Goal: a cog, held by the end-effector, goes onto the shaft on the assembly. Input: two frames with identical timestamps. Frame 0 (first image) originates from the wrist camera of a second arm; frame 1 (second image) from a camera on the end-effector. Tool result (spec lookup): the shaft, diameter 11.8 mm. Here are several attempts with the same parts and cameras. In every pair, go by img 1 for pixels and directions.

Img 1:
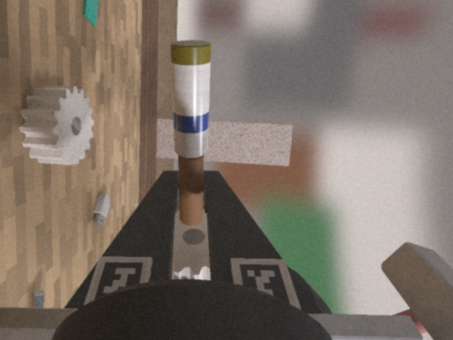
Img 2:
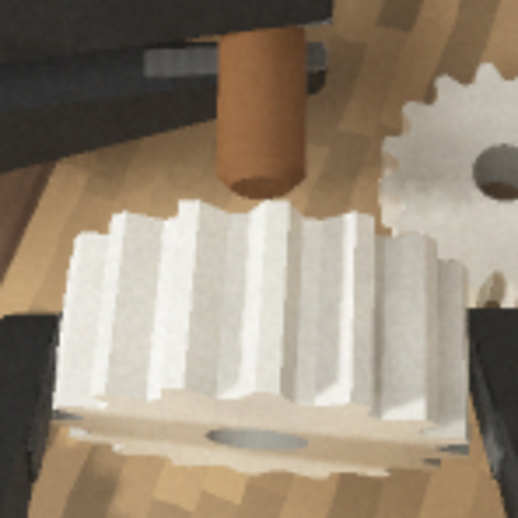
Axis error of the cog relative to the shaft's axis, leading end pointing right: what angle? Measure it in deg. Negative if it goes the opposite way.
-1.4
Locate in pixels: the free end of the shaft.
(190, 220)
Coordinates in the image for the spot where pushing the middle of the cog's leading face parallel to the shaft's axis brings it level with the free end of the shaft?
(193, 219)
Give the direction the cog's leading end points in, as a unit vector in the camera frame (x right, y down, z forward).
[-0.04, -0.91, -0.41]

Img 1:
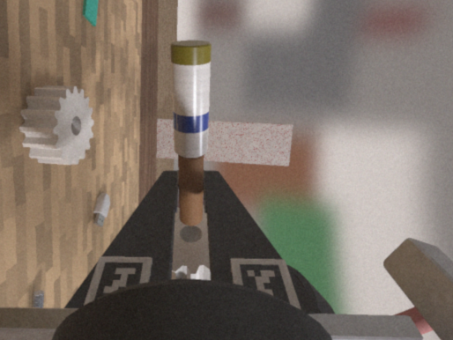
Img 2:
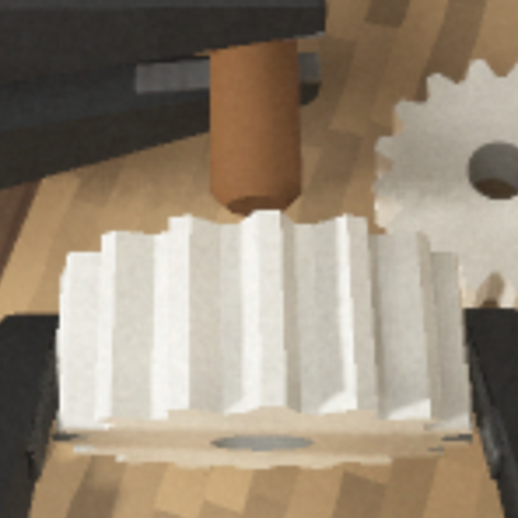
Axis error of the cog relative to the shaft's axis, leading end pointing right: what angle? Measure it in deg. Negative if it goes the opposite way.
0.0
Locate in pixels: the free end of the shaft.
(190, 220)
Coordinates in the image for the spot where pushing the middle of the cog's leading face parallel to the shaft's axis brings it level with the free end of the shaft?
(190, 220)
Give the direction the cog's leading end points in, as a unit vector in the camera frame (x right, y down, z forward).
[-0.02, -0.89, -0.45]

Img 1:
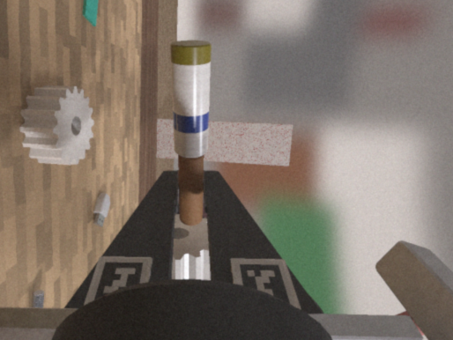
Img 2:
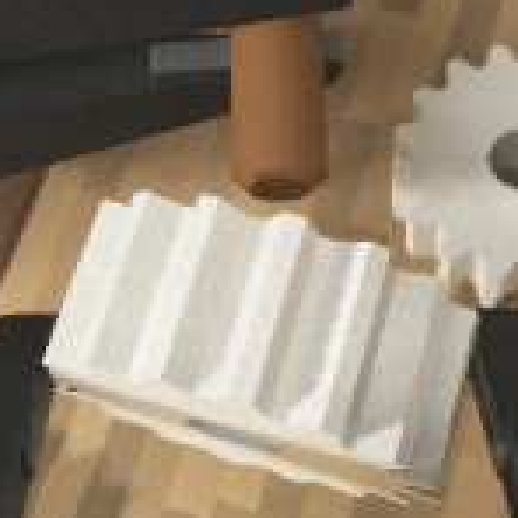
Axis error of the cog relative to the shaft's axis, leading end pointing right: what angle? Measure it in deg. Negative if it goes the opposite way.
+0.5
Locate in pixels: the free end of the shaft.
(190, 220)
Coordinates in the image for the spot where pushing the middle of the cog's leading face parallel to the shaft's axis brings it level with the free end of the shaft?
(177, 220)
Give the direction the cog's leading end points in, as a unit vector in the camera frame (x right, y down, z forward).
[-0.01, -0.99, -0.16]
